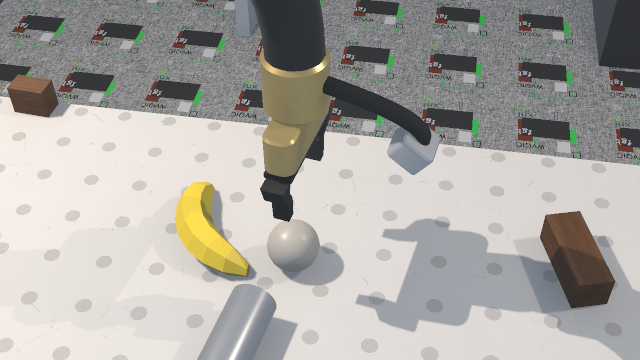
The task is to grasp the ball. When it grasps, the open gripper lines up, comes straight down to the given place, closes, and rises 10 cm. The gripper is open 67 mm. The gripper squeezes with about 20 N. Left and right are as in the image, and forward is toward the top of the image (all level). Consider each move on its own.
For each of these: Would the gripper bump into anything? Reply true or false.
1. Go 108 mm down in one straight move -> true
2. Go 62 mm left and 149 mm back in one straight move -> false
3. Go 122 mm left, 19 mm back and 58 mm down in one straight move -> false
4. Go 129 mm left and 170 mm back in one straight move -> false
